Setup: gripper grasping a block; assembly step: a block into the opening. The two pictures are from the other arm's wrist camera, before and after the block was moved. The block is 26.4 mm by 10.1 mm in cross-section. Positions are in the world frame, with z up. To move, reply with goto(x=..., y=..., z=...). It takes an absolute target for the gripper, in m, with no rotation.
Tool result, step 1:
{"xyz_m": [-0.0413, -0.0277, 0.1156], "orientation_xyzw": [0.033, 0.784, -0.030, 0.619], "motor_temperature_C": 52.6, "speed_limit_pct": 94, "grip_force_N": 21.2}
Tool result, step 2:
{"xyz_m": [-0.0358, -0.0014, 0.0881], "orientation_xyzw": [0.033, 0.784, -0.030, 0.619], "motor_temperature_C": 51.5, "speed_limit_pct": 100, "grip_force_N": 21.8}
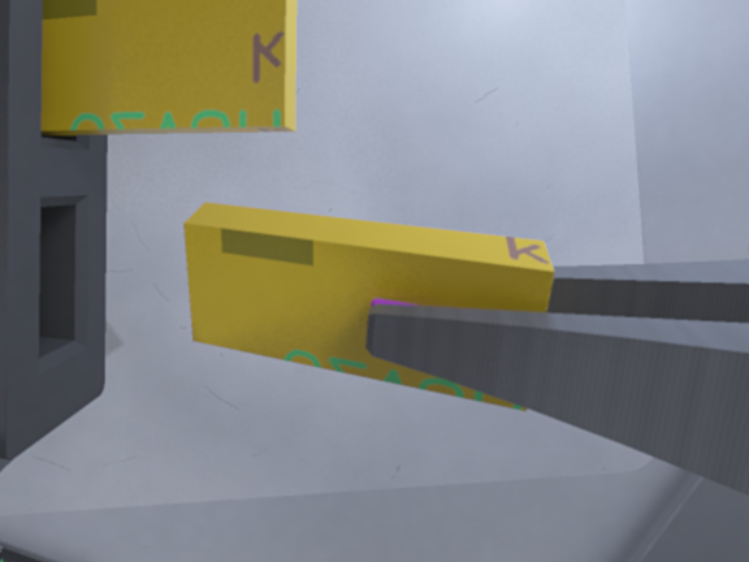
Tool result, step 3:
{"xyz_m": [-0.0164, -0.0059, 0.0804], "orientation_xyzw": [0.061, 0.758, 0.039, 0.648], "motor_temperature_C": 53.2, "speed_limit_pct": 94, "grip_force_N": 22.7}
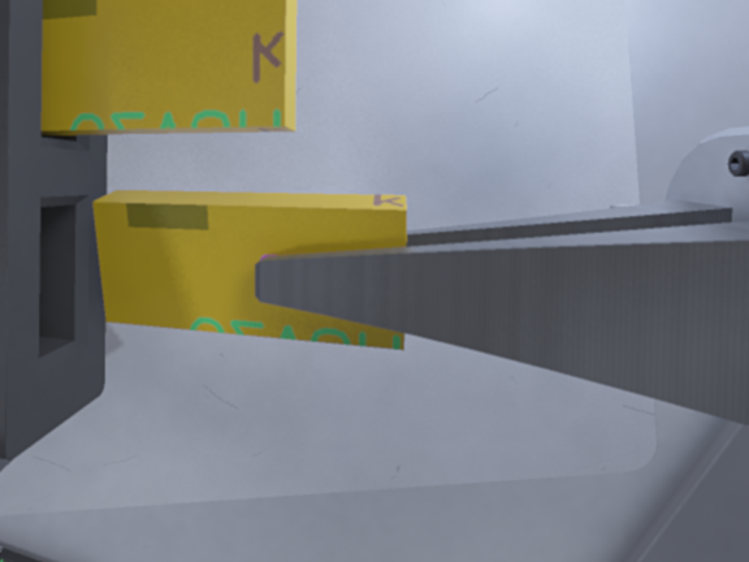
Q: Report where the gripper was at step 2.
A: [-0.0358, -0.0014, 0.0881]
